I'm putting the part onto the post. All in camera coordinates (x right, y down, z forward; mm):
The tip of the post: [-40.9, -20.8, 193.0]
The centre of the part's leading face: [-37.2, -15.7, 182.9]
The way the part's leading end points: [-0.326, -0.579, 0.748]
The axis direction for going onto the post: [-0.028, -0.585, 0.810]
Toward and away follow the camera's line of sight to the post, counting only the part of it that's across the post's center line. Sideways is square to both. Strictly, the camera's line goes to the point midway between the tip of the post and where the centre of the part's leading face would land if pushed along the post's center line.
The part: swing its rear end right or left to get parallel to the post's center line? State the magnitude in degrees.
left, 17°
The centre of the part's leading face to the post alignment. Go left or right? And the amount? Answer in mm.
left, 3 mm
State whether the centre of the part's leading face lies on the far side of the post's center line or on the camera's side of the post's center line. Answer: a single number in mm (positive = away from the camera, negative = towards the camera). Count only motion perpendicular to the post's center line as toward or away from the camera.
-3
